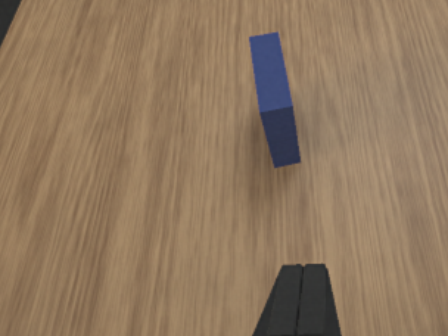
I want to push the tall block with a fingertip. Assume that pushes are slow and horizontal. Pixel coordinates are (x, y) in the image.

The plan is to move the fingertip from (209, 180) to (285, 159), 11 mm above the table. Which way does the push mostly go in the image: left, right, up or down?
right

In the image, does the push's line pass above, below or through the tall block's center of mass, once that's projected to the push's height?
Below it

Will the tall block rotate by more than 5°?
Yes
